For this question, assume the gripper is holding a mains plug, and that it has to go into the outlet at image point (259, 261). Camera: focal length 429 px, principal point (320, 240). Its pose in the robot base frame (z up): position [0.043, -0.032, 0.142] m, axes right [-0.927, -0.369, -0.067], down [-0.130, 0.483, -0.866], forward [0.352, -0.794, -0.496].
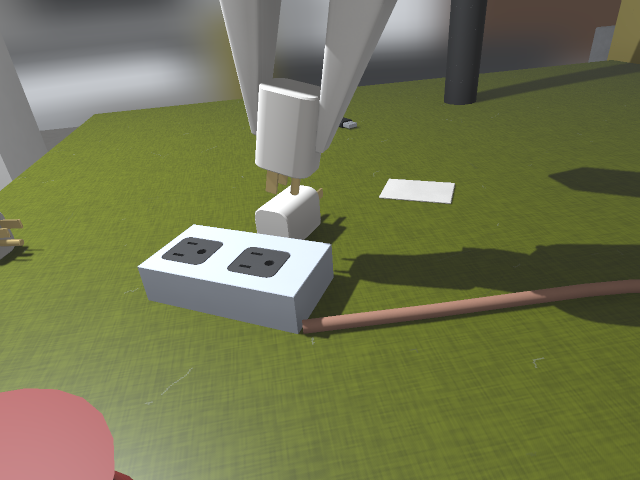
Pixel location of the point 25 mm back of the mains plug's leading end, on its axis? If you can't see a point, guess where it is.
(288, 148)

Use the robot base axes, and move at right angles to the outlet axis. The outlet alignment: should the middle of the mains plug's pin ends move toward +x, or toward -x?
+x

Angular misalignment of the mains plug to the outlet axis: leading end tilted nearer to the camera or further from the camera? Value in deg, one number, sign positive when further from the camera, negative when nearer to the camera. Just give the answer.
+6

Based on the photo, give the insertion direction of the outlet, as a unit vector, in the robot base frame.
[0.00, 0.00, -1.00]

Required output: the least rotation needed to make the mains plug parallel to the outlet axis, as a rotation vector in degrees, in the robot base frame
[0, 12, 0]

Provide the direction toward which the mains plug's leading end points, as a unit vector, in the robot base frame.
[0.21, 0.00, -0.98]

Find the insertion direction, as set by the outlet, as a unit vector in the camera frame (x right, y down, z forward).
[0.07, 0.87, 0.50]

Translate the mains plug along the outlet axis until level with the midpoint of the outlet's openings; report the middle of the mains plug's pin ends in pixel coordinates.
(289, 233)

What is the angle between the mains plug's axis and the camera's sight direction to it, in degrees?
62°

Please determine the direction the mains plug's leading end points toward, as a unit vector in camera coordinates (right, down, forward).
[-0.13, 0.82, 0.56]

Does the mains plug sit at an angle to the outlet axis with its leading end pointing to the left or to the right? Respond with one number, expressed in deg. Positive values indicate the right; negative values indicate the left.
-11

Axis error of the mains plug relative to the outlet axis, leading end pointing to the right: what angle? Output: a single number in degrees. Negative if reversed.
-11

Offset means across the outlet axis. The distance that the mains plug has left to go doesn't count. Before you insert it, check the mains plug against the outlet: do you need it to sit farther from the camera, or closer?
Closer

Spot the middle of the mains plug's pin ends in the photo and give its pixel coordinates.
(284, 190)

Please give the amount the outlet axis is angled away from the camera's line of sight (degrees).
58°
